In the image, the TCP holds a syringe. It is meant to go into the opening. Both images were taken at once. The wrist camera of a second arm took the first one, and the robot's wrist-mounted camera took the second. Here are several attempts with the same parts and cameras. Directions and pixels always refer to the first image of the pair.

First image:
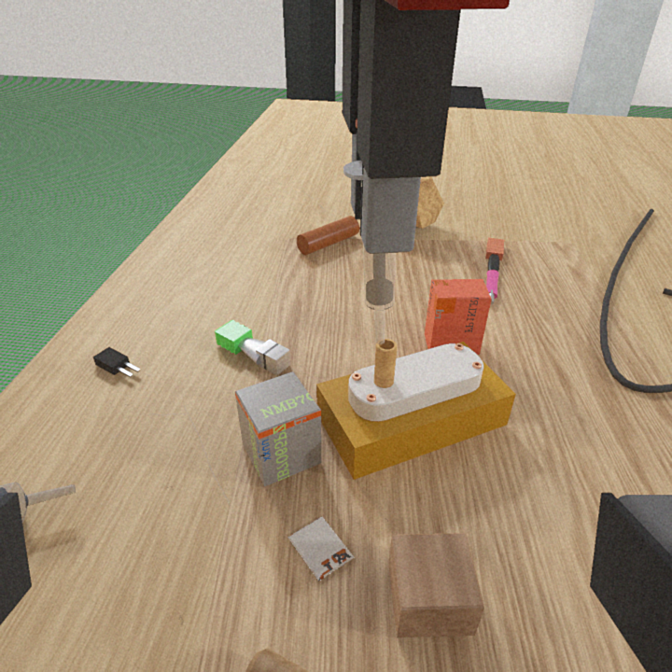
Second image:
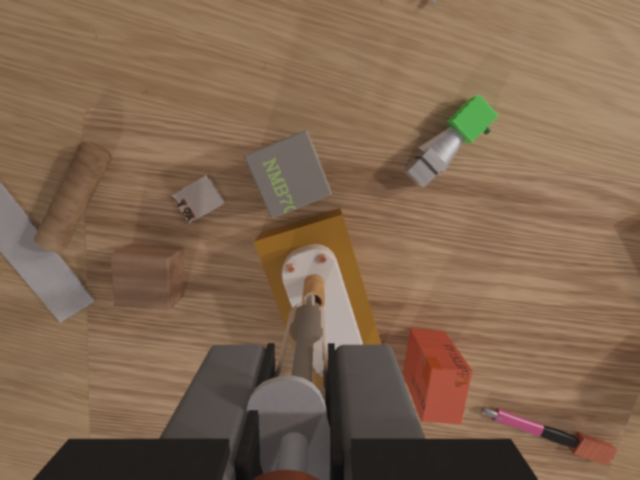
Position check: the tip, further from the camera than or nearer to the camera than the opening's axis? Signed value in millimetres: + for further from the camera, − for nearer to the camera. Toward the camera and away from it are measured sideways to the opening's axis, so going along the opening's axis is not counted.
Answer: -2

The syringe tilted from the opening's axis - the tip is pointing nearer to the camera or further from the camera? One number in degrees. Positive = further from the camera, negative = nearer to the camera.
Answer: 1

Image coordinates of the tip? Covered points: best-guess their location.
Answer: [379, 341]

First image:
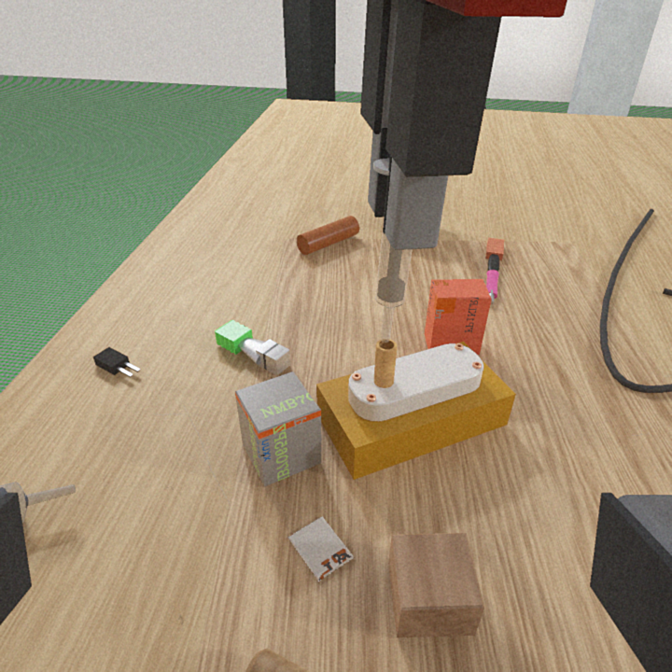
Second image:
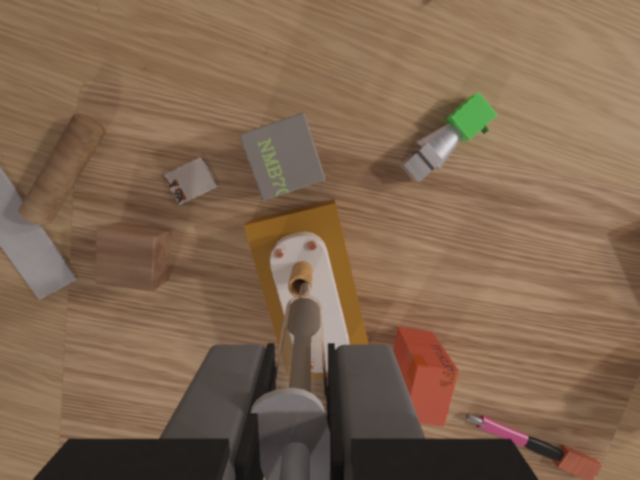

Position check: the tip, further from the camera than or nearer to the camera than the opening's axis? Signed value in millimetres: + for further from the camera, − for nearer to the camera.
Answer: 2

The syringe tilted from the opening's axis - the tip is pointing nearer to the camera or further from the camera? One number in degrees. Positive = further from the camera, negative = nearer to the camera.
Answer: -2

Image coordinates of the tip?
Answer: [384, 339]

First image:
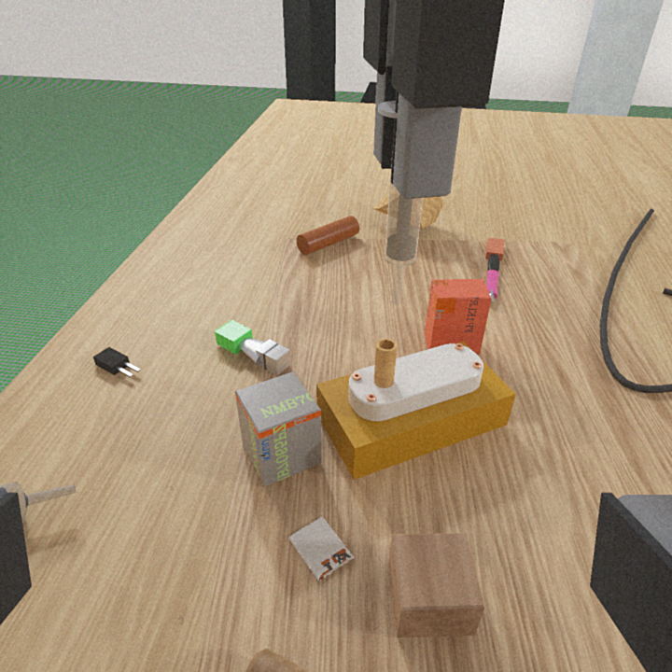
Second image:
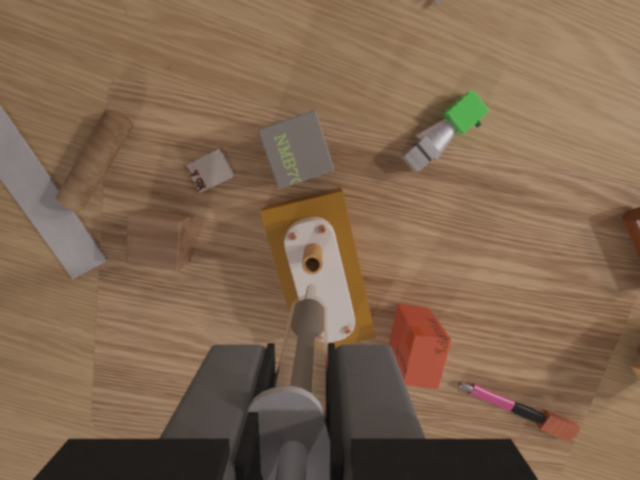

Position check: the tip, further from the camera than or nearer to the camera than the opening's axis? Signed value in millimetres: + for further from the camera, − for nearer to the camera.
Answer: 1

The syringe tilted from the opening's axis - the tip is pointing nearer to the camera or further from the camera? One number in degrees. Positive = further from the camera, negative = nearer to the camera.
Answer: 1

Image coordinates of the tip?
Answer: [396, 302]

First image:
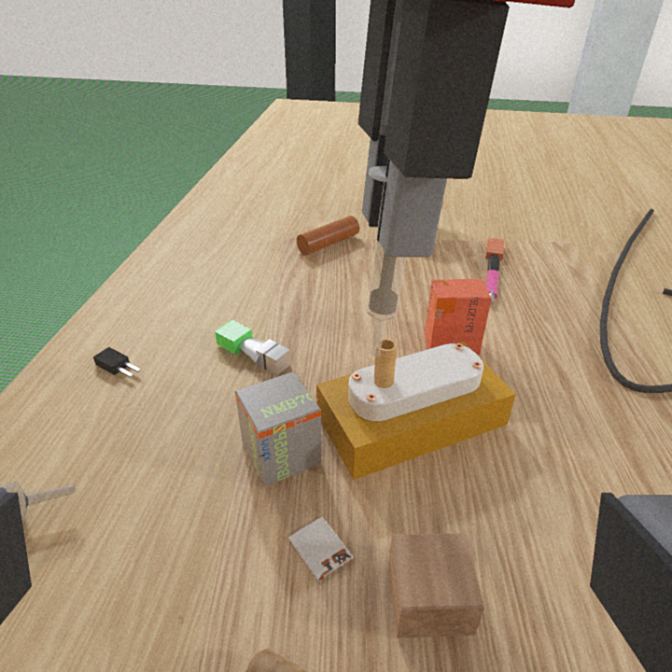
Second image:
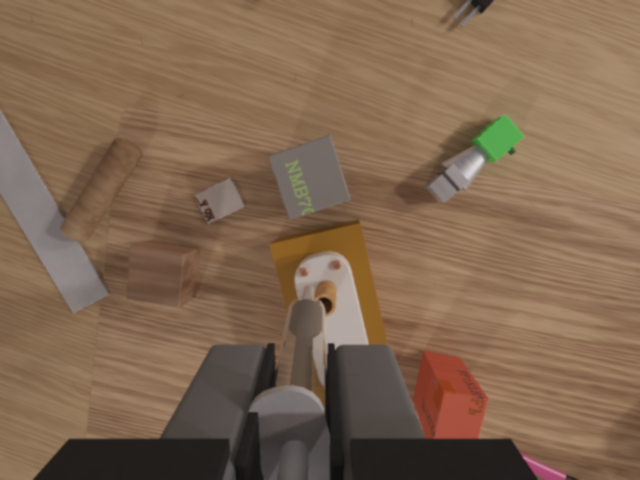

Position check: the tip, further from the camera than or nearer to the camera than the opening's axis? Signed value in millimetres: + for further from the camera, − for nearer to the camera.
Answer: -8

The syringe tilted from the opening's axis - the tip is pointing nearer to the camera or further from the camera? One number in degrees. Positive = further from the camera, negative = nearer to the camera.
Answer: -5

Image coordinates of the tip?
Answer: [375, 354]
